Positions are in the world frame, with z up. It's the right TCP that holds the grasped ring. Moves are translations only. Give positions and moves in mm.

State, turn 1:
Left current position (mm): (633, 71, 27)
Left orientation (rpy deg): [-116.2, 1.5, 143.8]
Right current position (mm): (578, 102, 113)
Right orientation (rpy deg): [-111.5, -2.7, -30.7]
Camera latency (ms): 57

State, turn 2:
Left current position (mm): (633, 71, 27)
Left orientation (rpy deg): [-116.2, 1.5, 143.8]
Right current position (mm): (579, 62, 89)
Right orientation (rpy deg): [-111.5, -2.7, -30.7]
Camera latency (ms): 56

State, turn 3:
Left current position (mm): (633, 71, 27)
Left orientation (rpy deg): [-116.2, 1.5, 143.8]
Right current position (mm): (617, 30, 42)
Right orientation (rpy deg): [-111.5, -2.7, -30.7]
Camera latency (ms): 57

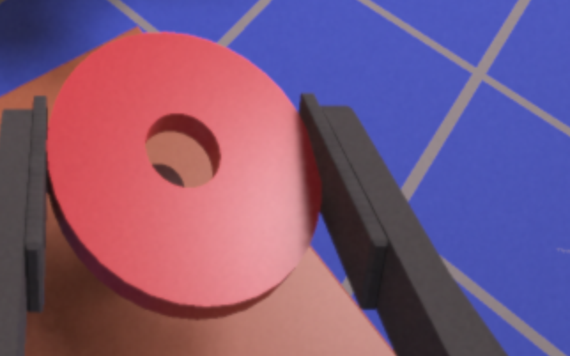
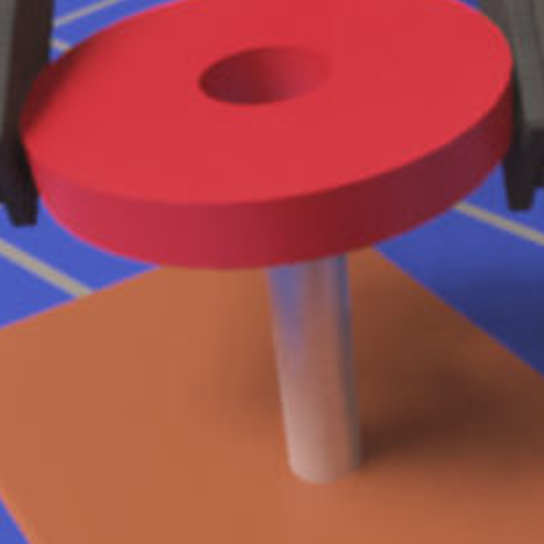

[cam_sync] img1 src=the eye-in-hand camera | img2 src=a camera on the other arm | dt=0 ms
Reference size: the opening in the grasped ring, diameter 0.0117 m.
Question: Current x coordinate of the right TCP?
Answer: 617

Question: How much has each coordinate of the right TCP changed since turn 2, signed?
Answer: (38, -32, -47)
